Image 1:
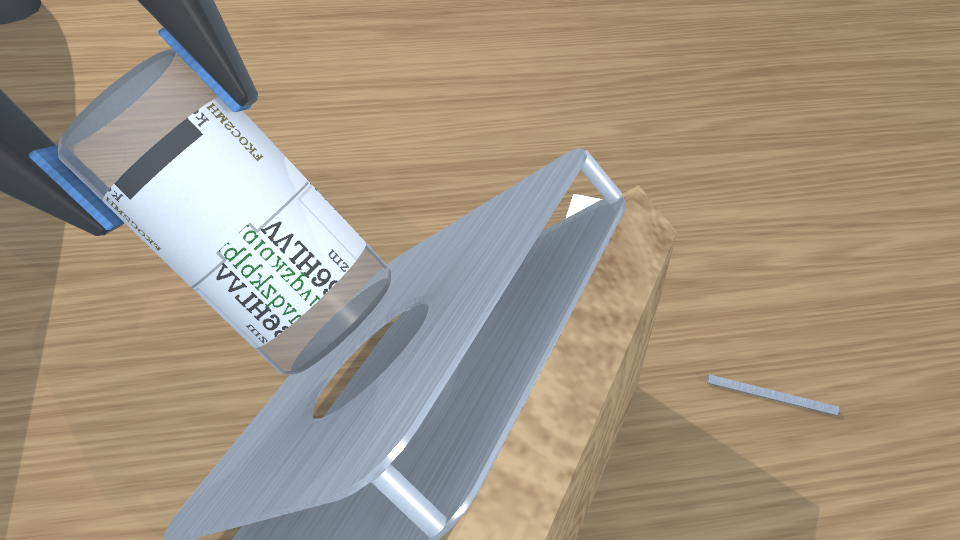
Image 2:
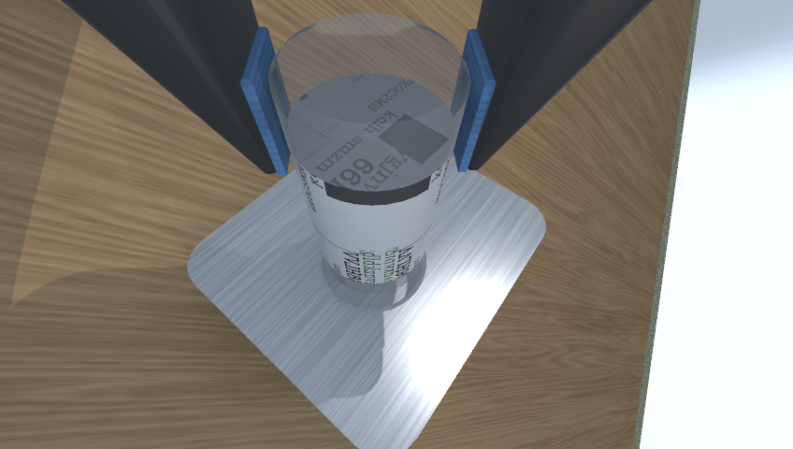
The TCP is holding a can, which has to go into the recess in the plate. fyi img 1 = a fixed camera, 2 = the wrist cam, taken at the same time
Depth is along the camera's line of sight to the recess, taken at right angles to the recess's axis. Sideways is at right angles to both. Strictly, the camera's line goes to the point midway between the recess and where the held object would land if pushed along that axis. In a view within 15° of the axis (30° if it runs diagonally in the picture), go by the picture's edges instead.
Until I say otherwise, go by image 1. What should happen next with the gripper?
It's lined up and straight, so push it straight in.
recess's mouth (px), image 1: x=367, y=356
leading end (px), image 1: x=340, y=324
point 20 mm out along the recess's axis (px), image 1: x=316, y=305
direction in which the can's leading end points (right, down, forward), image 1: [0.65, 0.72, 0.25]
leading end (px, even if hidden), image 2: x=374, y=247
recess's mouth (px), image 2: x=372, y=258
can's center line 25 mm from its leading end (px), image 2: x=373, y=213
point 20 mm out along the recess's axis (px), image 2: x=371, y=236
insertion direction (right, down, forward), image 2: [-0.05, 0.52, 0.85]
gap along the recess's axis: 11.7 mm
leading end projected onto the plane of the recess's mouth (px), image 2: x=374, y=259
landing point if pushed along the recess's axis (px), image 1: x=370, y=354

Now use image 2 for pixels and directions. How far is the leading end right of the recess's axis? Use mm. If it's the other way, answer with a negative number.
1.1

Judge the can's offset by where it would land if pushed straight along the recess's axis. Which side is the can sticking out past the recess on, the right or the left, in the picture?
right
